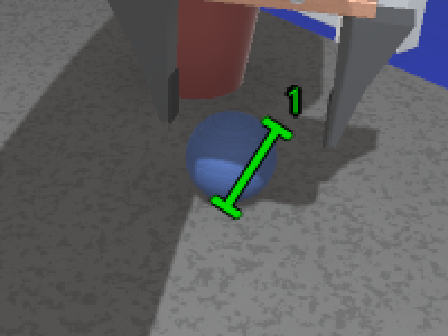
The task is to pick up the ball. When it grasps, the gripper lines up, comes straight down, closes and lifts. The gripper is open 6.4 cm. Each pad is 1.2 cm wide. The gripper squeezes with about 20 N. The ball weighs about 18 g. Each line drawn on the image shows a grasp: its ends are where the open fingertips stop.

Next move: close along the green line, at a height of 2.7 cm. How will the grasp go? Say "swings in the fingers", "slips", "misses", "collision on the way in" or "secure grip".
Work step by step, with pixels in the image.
Open fingertips: [226, 207] and [277, 128]
Way in: clear.
The fingers overlap it by 1.0 cm from their tips.
They meet a corner or a slope.
That's too steep for friction to hold.
Answer: slips
